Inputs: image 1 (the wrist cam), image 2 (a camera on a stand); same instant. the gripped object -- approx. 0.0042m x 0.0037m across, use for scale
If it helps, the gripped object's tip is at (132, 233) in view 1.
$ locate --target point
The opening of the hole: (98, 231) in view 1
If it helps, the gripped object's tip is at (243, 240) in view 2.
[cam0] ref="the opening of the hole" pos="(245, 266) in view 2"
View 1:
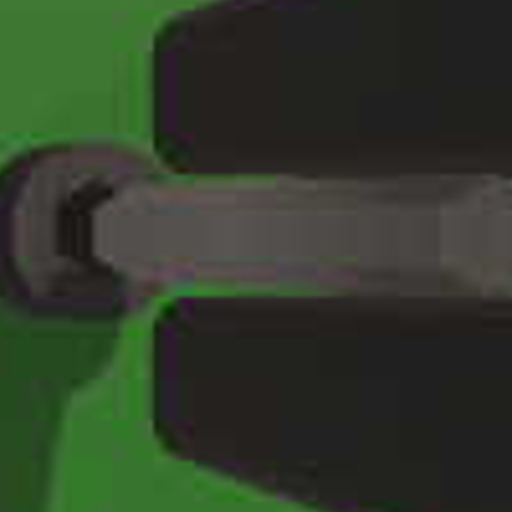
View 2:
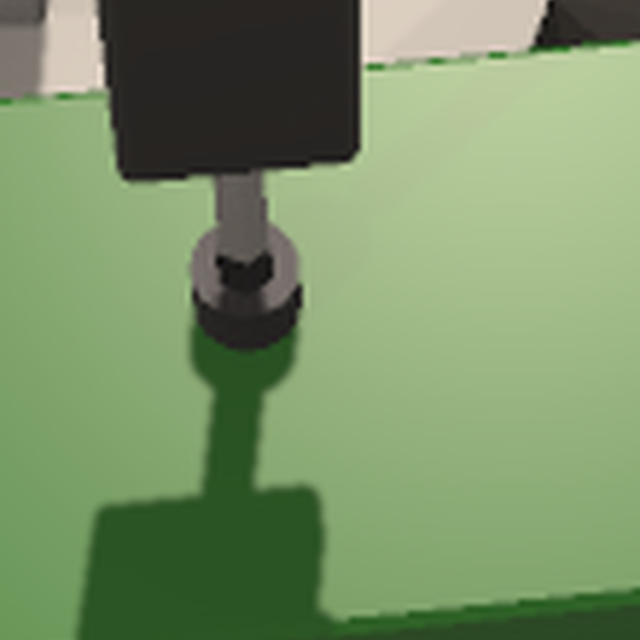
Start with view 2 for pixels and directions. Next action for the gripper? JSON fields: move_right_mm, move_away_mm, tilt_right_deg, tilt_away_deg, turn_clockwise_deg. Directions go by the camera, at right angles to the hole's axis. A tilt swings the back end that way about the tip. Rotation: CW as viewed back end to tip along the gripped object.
{"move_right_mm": 0.0, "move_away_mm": 0.1, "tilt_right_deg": 0, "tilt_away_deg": 0, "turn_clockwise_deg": 0}
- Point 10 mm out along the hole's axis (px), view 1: (176, 231)
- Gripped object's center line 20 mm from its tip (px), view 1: (313, 235)
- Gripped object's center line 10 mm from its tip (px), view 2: (238, 177)
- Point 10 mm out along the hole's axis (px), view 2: (240, 204)
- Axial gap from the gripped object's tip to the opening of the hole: 4 mm
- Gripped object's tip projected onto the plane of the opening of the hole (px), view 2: (245, 267)
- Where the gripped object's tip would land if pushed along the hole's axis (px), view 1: (98, 233)
